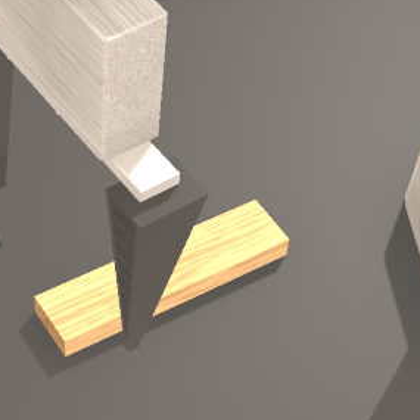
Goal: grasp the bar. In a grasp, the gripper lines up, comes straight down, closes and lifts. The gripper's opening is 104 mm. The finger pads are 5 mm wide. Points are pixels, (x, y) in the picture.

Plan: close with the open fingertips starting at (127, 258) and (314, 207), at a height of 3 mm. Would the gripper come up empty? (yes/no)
yes
